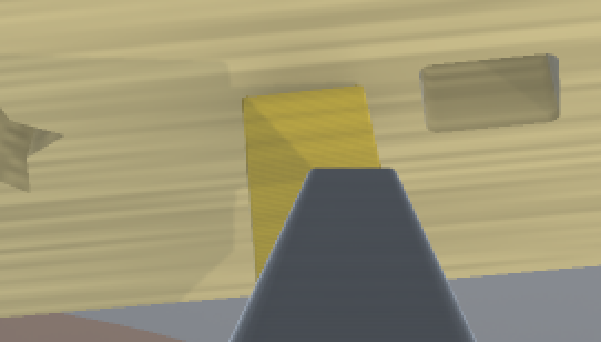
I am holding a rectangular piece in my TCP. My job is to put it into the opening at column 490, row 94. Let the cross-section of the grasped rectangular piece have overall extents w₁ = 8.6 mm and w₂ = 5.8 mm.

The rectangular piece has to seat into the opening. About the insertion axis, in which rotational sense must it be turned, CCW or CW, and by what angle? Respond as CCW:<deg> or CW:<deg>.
CCW:7

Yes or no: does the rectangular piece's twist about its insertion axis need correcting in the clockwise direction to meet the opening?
No

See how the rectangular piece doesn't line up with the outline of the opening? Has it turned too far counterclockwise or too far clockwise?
clockwise

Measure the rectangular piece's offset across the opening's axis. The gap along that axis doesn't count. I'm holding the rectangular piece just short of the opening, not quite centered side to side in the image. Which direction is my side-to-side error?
Leftward.

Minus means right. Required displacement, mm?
-13.4 mm

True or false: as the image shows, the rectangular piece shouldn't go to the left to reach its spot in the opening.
True

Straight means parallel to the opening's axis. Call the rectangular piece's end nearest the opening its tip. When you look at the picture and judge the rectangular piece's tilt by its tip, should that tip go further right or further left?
The tip should go further right.

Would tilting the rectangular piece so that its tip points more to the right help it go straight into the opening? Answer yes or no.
yes

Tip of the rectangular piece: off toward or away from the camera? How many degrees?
Away, 3°

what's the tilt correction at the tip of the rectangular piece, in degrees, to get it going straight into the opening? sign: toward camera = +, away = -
+3°

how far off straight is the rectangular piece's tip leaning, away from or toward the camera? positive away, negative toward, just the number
+3°
